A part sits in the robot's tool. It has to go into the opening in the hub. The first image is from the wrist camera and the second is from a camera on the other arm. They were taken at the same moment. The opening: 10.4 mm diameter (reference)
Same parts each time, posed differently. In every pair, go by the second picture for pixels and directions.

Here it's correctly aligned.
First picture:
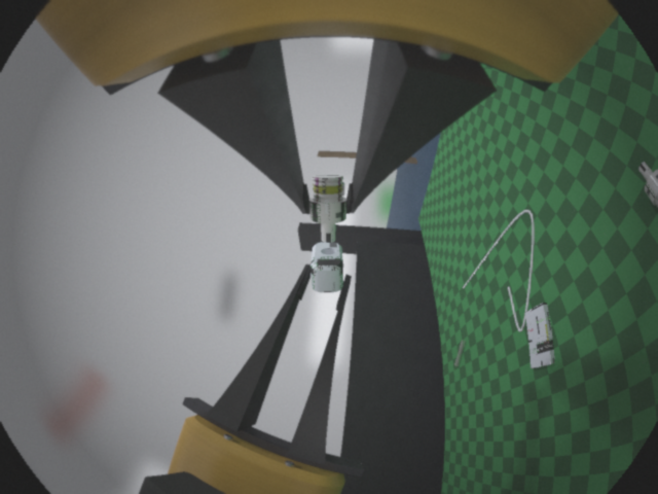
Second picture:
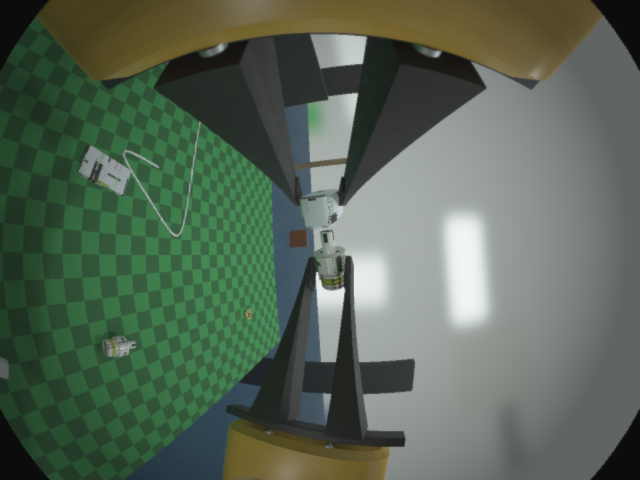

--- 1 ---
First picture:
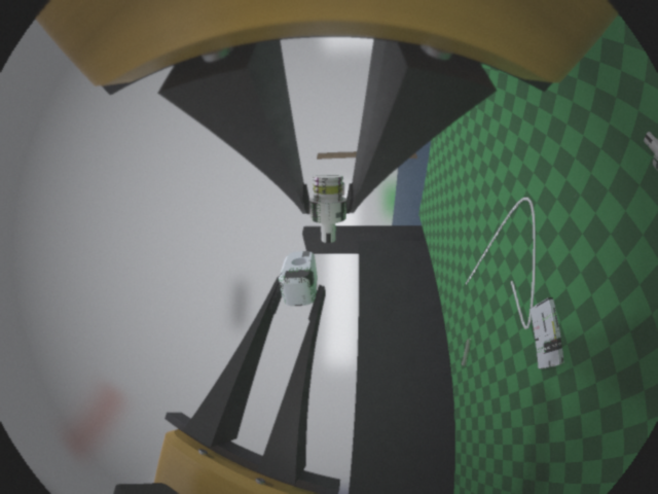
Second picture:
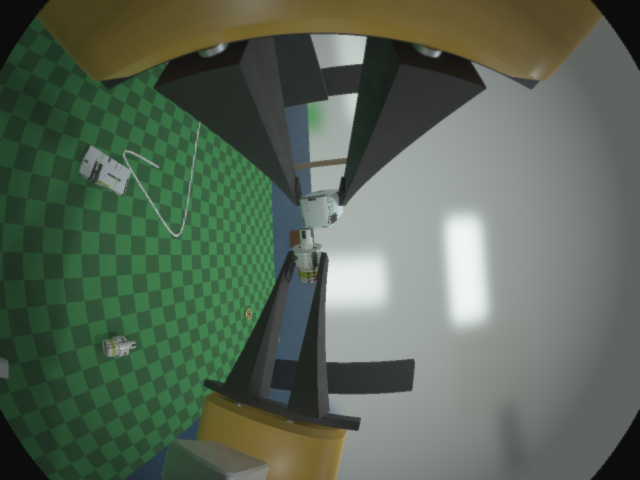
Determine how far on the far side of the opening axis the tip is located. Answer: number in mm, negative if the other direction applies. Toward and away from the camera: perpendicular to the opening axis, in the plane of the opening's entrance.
16.9
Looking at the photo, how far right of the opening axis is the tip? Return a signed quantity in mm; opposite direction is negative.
-14.7
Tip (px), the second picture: (305, 228)
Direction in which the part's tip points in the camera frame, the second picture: [-0.07, -0.94, -0.33]
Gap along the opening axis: 8.4 mm
